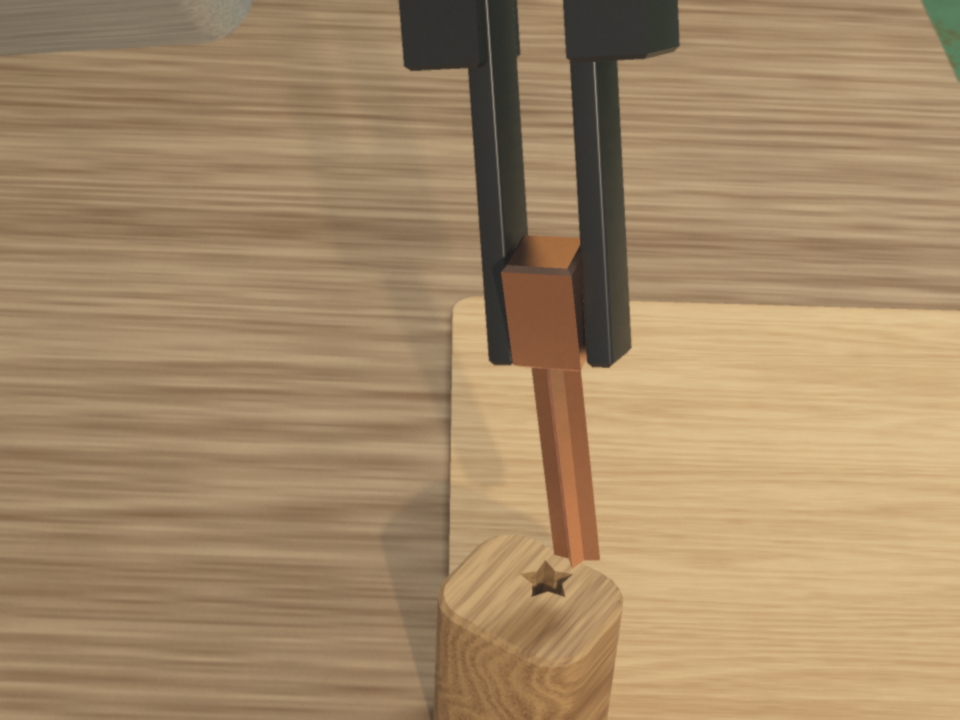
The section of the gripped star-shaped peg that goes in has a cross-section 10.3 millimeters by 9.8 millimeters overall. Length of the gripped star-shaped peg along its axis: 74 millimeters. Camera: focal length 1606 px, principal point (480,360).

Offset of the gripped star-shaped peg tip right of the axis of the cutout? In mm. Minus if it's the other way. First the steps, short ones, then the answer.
Leading end at (579,553), cutout at (546,580)
Gap along the axis ≈ 13.3 mm
Pushed straight in, it lands at (574,596)
Its miss has a component of 28.9 px right
Scale that way ≈ 4.53 px/mm
Offset = 28.9 / 4.53 = 6.4 mm
So: +6.4
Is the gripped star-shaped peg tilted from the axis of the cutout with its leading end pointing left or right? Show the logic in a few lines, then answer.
Leading end at (579,553)
50 mm back along its center line: (557,358)
If it were straight, that would be at (599,371)
The difference has a component of 42.8 px left
At about 5.08 px/mm, that's 42.8 / 5.08 = 8.4 mm
Its rear end leans asin(8.4 / 50) = 10° that way, so its leading end points right
So: right
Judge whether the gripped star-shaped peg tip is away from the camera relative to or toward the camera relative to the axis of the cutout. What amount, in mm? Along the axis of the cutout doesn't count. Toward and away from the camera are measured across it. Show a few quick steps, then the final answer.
Leading end at (579,553), cutout at (546,580)
Gap along the axis ≈ 13.3 mm
Pushed straight in, it lands at (574,596)
Its miss has a component of 12.7 px toward the camera
Scale that way ≈ 3.28 px/mm
Offset = 12.7 / 3.28 = 3.9 mm
So: toward, 3.9 mm
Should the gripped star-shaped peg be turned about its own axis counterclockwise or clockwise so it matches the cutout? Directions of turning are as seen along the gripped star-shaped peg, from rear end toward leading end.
clockwise
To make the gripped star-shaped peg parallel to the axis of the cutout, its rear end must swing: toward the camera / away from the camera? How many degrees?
toward, 5°
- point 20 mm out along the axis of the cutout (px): (553,514)
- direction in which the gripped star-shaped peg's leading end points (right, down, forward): [0.12, 0.84, 0.53]
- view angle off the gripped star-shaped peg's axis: 50°
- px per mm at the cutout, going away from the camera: 3.2
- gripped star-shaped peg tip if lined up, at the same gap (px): (551,537)
